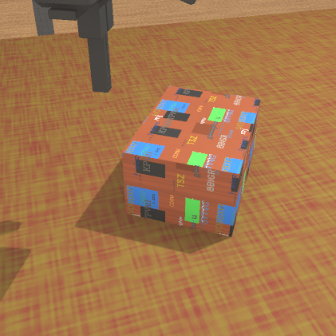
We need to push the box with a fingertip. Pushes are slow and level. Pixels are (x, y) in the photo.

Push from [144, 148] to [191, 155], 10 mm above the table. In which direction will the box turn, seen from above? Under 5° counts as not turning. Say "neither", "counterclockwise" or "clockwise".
clockwise
